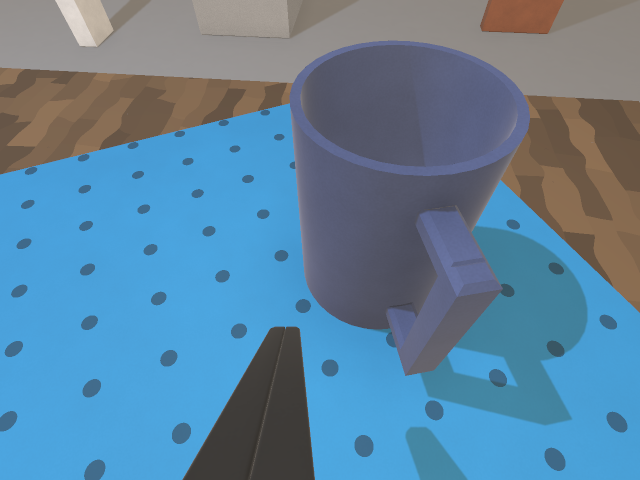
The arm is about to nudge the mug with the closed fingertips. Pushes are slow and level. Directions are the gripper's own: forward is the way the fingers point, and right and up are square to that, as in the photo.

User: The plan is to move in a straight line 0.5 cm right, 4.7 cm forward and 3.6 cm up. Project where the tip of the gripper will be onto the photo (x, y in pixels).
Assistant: (308, 179)

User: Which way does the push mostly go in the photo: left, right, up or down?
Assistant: up

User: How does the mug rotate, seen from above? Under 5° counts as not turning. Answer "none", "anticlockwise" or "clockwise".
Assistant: clockwise
